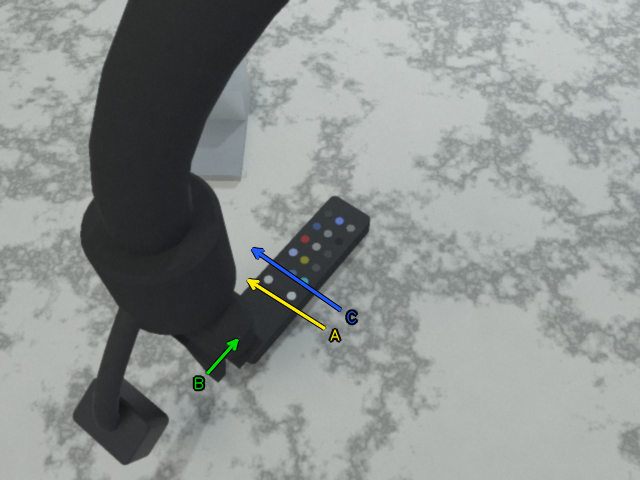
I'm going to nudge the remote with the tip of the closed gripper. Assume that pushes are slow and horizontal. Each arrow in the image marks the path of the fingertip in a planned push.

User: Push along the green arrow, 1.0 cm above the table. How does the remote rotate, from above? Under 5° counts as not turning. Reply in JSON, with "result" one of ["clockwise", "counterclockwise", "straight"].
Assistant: {"result": "straight"}

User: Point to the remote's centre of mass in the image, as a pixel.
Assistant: (295, 275)
